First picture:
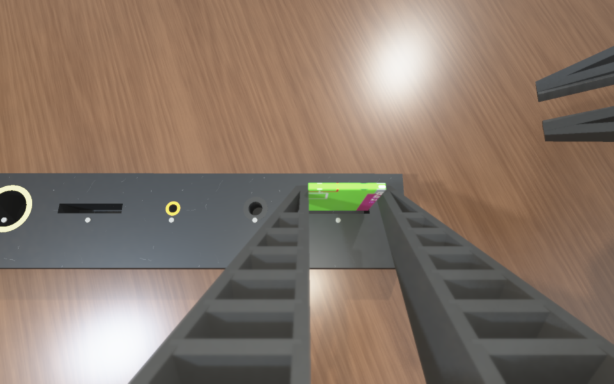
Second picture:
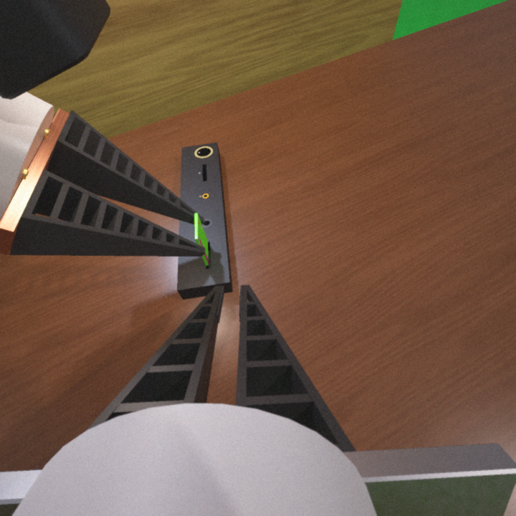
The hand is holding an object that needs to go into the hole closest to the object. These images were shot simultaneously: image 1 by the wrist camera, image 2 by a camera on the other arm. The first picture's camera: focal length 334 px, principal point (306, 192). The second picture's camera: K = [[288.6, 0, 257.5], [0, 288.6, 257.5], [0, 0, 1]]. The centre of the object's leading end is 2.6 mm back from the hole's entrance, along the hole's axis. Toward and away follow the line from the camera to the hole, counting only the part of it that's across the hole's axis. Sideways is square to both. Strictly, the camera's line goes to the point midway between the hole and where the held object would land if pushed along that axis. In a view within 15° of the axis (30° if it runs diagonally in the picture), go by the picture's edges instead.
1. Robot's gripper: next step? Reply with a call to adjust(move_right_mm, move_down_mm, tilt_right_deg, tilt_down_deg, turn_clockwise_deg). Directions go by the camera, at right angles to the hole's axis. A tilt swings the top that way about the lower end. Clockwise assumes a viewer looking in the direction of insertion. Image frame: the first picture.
adjust(0.1, -0.3, 0, 0, 0)
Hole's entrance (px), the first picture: (337, 208)
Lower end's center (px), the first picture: (338, 208)
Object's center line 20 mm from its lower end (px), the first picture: (343, 195)
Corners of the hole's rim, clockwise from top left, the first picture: (306, 203), (369, 203), (369, 213), (306, 213)
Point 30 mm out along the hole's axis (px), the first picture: (346, 188)
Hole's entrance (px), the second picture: (207, 254)
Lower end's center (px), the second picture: (206, 252)
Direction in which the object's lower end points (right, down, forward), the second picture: [0.08, 0.57, 0.82]
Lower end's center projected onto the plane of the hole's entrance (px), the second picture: (207, 254)
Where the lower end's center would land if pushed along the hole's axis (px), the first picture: (337, 209)
